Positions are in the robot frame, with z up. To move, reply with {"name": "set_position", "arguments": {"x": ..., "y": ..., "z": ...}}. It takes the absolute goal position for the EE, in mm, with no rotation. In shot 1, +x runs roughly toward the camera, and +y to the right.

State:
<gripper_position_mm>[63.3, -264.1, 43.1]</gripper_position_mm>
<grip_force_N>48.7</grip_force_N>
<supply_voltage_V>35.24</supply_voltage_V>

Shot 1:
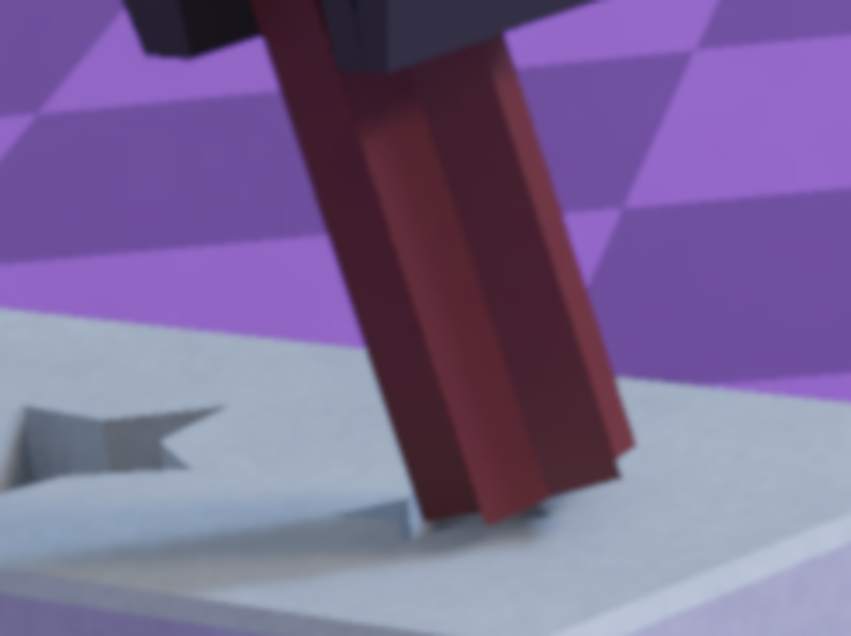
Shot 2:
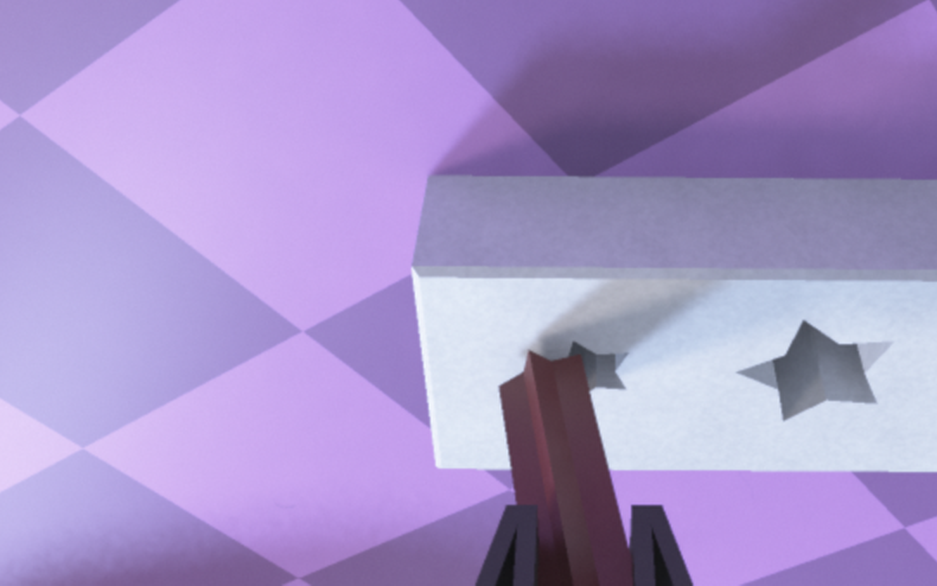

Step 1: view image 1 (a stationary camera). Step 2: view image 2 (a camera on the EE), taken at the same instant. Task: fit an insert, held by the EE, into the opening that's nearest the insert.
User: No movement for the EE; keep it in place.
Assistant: {"name": "set_position", "arguments": {"x": 63.3, "y": -264.1, "z": 43.1}}
